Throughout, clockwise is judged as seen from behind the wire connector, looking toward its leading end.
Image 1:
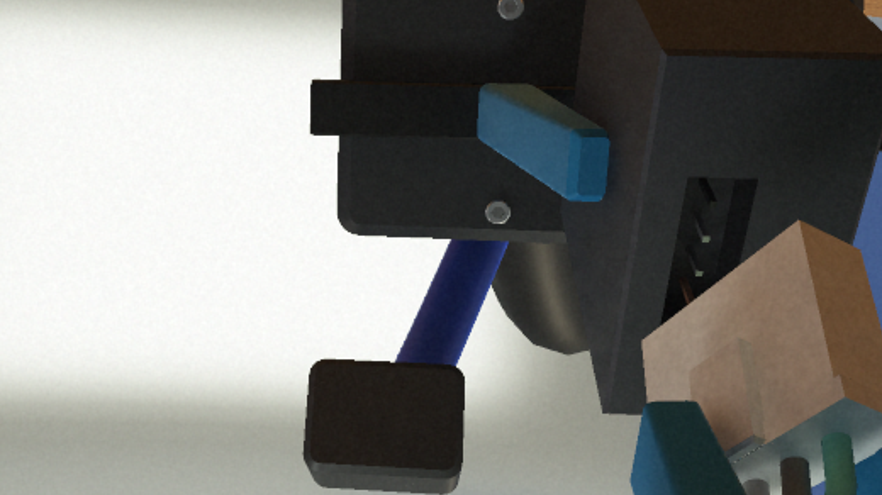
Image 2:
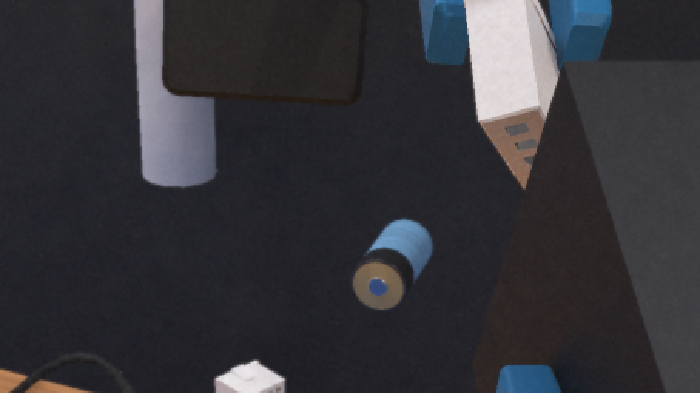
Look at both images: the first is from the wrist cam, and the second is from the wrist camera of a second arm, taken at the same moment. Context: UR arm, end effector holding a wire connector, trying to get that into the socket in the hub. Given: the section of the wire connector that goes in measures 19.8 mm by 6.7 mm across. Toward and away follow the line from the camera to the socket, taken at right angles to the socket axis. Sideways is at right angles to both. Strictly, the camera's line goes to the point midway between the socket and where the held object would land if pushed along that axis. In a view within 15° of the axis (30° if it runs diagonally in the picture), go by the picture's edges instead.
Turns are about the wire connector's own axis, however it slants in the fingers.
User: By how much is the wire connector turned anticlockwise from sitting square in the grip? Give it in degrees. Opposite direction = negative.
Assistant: -26
